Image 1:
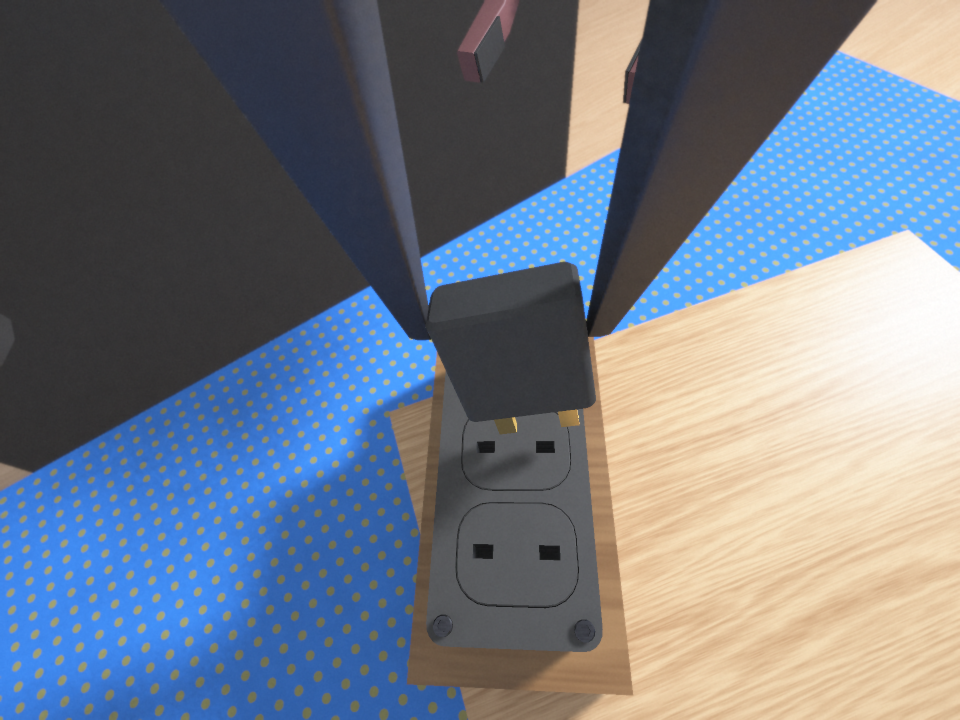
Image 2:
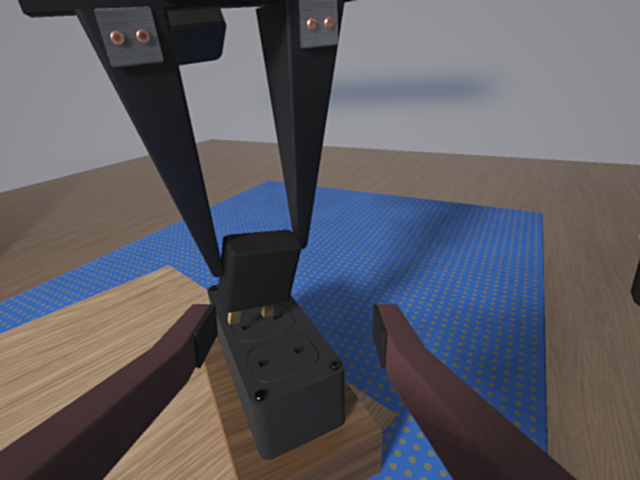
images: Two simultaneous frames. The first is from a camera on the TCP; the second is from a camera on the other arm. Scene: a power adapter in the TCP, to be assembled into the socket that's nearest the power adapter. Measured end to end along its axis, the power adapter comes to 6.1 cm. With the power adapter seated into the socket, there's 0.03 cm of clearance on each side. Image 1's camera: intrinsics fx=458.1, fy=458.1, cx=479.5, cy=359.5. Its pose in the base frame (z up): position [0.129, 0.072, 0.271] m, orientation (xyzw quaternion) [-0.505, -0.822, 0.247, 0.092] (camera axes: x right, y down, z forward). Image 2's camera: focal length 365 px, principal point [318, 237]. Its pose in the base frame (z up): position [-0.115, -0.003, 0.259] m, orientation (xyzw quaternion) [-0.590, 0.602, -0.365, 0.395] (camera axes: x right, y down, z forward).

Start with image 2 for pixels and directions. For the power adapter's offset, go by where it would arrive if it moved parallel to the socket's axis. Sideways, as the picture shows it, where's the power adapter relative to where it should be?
Too far left
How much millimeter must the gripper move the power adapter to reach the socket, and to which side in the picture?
7.5 mm to the right
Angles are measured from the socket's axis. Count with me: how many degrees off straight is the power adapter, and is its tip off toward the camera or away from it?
12 degrees, away from the camera.
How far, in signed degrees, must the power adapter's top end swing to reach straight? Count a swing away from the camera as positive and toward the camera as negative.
+12°
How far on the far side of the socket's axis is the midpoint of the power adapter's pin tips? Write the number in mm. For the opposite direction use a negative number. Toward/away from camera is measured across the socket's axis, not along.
-6.3
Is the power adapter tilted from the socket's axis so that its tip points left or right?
left
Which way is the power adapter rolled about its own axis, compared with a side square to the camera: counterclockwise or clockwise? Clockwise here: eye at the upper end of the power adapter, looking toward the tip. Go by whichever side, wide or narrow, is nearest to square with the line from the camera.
counterclockwise
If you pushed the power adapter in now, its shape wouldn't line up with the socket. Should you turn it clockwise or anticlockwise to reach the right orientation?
Turn it clockwise.
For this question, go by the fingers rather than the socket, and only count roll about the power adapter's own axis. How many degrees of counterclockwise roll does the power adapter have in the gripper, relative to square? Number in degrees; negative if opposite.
-2
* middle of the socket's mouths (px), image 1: [515, 446]
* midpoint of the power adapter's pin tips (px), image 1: [538, 426]
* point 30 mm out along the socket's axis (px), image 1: [512, 414]
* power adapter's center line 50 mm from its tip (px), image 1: [508, 322]
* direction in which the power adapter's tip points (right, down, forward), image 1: [0.26, 0.68, 0.69]
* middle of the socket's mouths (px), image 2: [263, 321]
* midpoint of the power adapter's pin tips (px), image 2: [250, 318]
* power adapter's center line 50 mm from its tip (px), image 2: [261, 256]
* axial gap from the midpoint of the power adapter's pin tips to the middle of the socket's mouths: 9.1 mm
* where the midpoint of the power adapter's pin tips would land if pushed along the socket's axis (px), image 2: [252, 329]
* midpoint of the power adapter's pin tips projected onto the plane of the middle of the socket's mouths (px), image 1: [538, 435]
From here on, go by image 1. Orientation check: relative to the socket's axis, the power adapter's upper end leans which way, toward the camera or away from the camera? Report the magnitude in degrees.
away, 14°
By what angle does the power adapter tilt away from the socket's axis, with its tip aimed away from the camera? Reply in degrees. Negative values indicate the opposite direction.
-14
